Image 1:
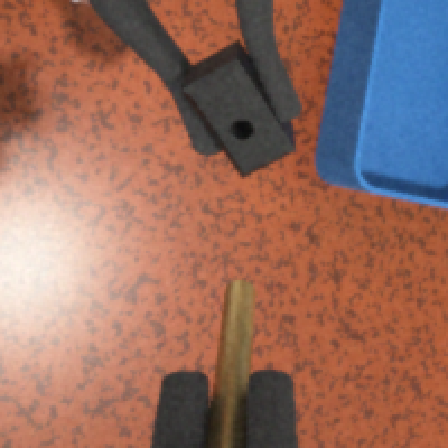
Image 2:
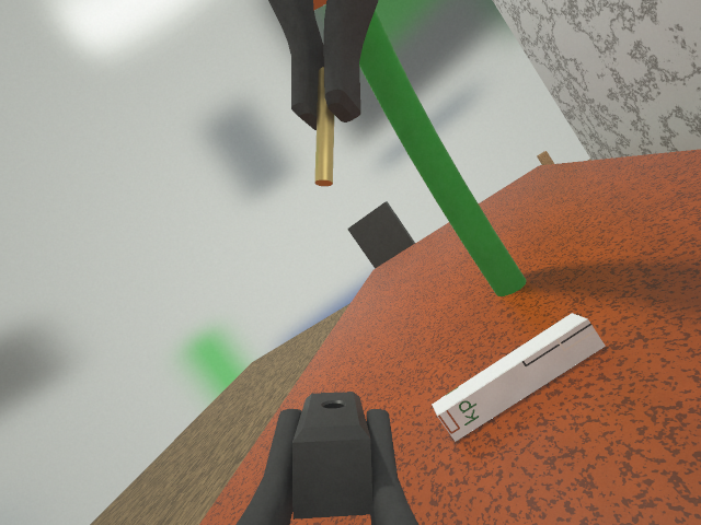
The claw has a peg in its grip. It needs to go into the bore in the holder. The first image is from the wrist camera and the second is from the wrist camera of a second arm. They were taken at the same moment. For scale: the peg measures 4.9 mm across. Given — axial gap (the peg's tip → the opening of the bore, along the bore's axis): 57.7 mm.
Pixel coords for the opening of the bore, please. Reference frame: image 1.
[242, 131]

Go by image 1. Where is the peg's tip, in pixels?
[240, 292]

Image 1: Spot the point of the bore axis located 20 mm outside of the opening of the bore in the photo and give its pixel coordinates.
[239, 174]

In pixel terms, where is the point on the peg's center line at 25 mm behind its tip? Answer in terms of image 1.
[226, 438]

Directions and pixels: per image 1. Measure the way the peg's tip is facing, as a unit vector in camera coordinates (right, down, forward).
[0.02, -0.38, 0.92]

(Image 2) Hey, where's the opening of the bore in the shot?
[333, 404]

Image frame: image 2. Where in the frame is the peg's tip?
[323, 183]

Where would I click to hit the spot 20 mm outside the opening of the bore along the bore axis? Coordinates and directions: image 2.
[332, 323]

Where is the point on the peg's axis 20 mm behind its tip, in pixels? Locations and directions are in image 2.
[325, 114]

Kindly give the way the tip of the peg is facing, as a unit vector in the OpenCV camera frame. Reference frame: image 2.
[-0.02, 0.99, -0.12]

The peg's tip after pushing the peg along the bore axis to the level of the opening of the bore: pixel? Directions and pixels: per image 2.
[327, 405]

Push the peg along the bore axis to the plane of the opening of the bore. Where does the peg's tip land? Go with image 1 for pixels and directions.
[246, 126]

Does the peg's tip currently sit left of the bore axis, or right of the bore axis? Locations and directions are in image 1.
right

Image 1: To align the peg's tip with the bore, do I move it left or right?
left

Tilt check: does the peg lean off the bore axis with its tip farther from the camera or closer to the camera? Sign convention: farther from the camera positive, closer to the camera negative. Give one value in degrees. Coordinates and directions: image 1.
-1

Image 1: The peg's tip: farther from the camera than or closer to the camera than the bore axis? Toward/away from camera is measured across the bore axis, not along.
closer

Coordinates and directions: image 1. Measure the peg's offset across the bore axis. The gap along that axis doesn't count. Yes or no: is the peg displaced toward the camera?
Yes

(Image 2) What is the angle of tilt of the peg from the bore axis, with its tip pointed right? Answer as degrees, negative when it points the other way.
-3

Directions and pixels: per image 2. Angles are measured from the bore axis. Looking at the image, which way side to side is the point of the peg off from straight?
Left
